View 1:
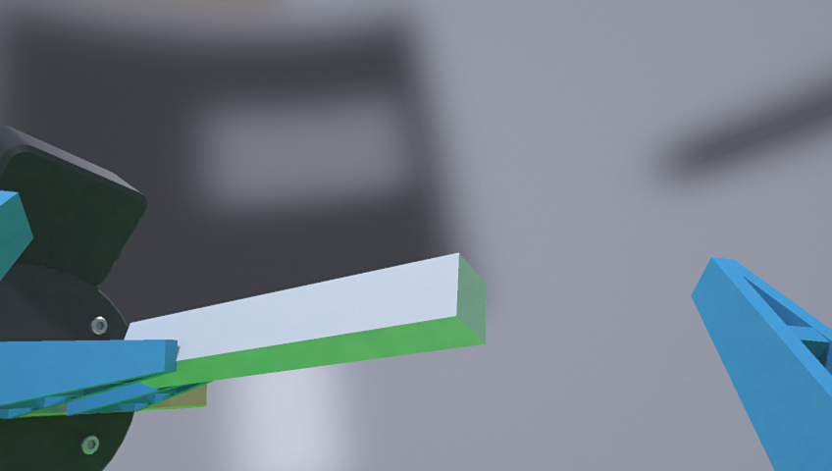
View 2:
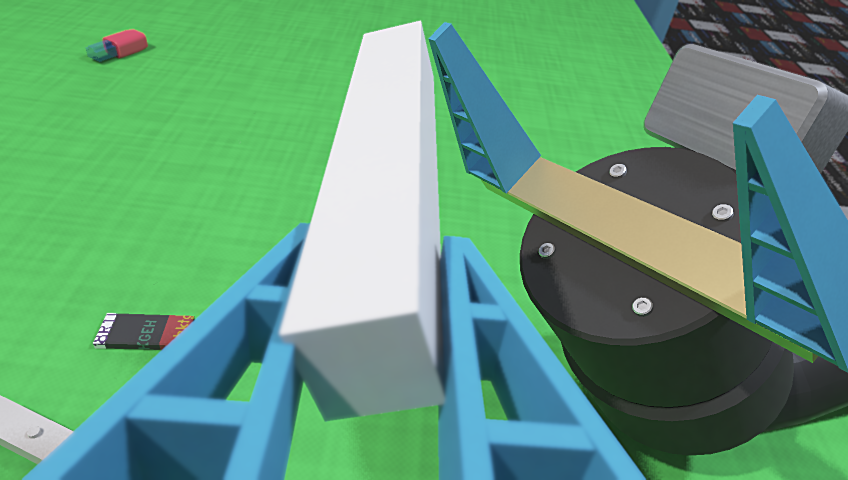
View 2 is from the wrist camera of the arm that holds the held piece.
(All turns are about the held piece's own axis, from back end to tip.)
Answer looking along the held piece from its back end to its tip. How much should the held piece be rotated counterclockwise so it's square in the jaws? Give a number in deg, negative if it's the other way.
-19.3
